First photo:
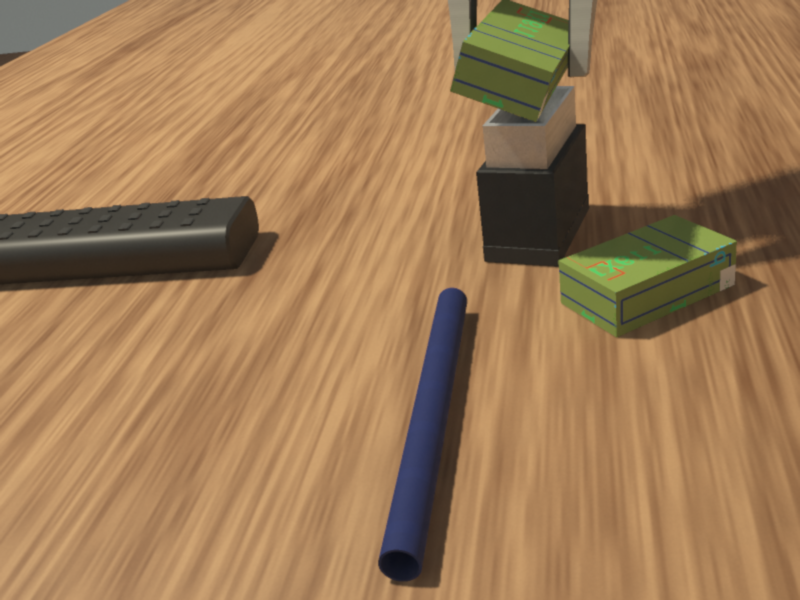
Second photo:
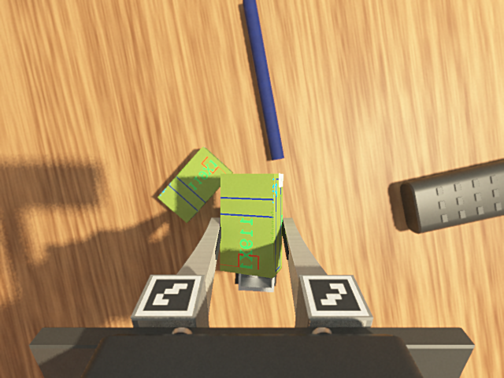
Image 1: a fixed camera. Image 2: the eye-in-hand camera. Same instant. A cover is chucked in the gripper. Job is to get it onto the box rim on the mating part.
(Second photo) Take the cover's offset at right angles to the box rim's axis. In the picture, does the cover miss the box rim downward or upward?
It misses upward in the picture.

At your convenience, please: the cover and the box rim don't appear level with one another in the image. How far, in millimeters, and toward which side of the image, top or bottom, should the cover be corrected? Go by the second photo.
Toward the bottom, 24.0 mm

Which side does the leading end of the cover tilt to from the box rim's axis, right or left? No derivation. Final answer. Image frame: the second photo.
Right

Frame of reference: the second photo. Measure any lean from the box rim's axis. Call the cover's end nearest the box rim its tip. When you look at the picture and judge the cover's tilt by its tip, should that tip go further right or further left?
The tip should go further left.

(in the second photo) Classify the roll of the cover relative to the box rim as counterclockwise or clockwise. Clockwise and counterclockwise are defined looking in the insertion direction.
Counterclockwise

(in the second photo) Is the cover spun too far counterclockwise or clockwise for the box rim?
Counterclockwise

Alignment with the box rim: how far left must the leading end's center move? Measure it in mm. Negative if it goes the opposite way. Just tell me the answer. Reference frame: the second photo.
-0.5

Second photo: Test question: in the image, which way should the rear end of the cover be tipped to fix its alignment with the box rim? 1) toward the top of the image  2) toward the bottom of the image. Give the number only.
2

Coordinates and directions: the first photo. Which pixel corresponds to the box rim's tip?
(530, 105)

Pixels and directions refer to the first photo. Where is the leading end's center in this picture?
(511, 80)

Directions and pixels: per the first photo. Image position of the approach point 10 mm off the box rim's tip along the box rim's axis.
(528, 75)

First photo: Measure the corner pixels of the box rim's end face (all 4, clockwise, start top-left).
(517, 86), (574, 86), (544, 126), (482, 125)

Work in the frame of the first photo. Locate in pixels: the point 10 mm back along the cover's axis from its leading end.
(521, 48)

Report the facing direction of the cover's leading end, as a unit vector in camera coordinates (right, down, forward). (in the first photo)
[-0.21, 0.77, 0.60]

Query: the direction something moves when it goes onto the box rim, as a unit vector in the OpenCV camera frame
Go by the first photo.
[0.13, 0.86, 0.49]

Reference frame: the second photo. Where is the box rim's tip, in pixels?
(257, 256)

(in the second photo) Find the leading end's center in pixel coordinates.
(257, 219)

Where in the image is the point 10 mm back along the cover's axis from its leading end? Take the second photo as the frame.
(250, 222)

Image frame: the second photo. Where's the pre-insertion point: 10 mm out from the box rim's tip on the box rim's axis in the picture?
(258, 262)

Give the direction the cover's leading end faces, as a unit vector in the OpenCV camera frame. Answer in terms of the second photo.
[0.36, -0.04, 0.93]

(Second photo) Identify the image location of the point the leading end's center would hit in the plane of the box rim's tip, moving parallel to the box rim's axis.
(256, 214)

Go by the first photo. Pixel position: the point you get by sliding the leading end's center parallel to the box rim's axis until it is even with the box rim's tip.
(515, 130)
